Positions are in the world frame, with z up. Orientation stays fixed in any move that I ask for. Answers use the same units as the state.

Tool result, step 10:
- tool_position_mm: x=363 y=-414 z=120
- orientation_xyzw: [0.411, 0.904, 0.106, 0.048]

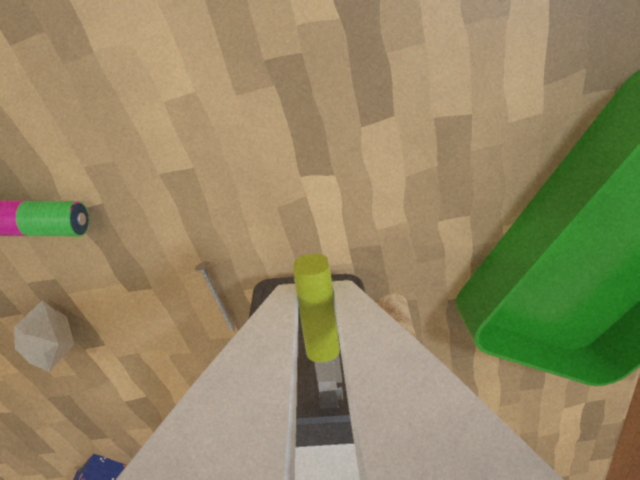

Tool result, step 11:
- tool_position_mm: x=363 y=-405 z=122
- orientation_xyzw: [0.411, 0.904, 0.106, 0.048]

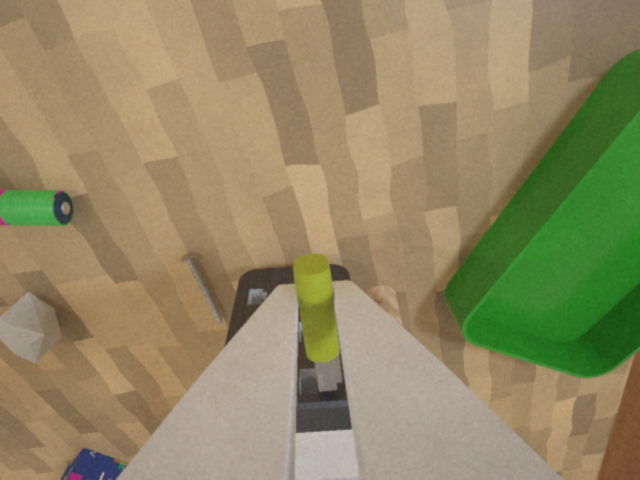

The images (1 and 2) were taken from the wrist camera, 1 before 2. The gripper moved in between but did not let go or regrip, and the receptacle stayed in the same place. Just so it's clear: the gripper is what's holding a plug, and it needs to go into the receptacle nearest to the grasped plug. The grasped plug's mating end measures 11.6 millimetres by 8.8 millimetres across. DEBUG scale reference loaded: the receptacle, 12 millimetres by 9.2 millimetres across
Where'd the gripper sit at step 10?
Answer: x=363 y=-414 z=120
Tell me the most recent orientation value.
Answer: [0.411, 0.904, 0.106, 0.048]
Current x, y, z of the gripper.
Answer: x=363 y=-405 z=122
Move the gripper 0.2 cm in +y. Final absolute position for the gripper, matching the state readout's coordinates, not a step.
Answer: x=363 y=-403 z=122
